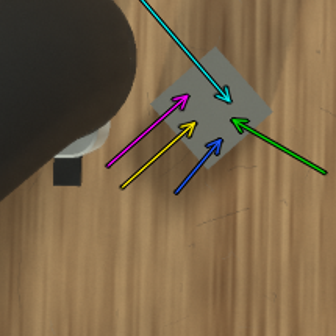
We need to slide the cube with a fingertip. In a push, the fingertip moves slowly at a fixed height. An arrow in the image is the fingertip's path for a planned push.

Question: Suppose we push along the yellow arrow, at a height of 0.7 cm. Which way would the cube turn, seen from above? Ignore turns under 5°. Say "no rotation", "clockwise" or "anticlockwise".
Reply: no rotation
